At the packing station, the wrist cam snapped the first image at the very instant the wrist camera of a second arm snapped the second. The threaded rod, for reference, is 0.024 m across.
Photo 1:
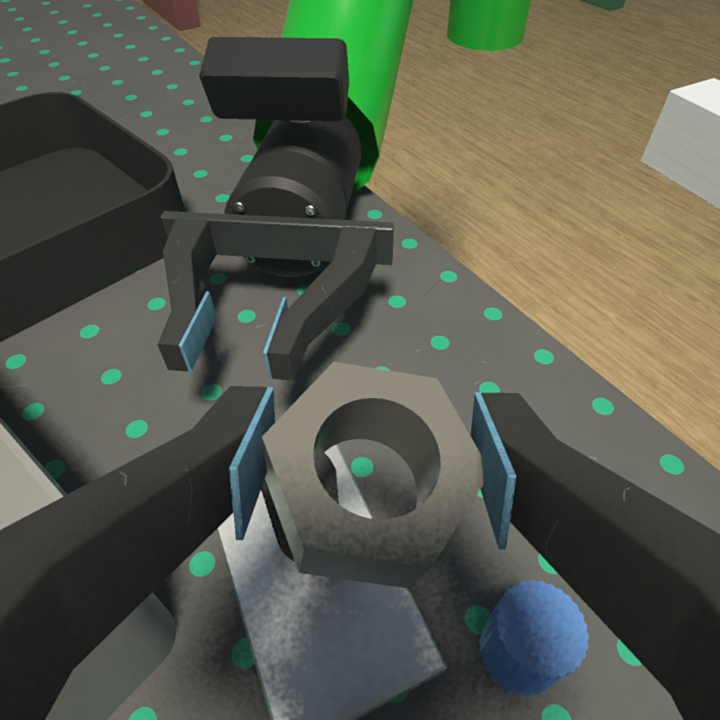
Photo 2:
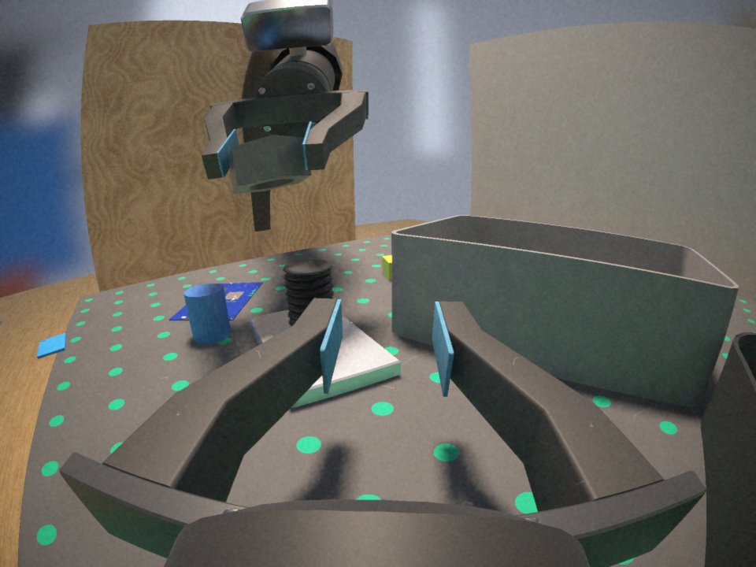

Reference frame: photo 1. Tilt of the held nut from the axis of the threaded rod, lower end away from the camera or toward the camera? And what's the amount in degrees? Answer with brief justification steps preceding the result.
Lower end at (363, 490)
20 mm back along its center line: (377, 455)
If it were straight, that would be at (362, 442)
The difference has a component of 13.8 px toward the camera
At about 4.53 px/mm, that's 13.8 / 4.53 = 3.0 mm
Its rear end leans asin(3.0 / 20) = 9° that way, so its lower end points away from the camera
So: 9 deg away
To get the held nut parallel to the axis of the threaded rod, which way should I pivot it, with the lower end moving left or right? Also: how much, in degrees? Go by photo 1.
7 deg right
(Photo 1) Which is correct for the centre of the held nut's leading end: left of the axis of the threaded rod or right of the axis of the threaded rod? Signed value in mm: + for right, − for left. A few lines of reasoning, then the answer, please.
Lower end at (363, 490), threaded rod at (298, 476)
Gap along the axis ≈ 38.1 mm
Pushed straight on, it lands at (363, 553)
Its miss has a component of 55.7 px right
Scale that way ≈ 3.45 px/mm
Offset = 55.7 / 3.45 = 16.1 mm
So: +16.1
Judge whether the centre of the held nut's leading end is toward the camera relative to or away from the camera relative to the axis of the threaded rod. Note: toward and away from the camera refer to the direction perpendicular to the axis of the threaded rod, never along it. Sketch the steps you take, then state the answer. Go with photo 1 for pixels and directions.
Photo 1: lower end at (363, 490), threaded rod at (298, 476)
Photo 2: lower end at (271, 184), threaded rod at (307, 264)
Let g be the gap along the axis, d the offset away from photo 1's camera, and s the offset to the right in photo 1
s ≈ 16.2 mm
In photo 1 it looks -6.1 mm out along the axis: 0.48 g + 0.87 d - 0.09 s = -6.1
In photo 2 it looks 43.4 mm out along the axis: 0.97 g - 0.25 d - 0.01 s = 43.4
Solving: g = 38.1 mm, d = -26.4 mm
So: toward
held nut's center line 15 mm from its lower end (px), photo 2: (266, 157)
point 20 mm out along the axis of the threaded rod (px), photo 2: (304, 222)
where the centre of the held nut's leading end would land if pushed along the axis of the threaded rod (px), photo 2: (275, 255)
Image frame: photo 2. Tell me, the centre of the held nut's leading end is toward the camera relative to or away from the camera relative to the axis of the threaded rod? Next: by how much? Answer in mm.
26.8 mm away
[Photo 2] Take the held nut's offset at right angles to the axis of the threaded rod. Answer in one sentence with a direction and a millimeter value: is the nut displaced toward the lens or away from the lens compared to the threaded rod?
It is displaced 26.8 mm away from the lens.
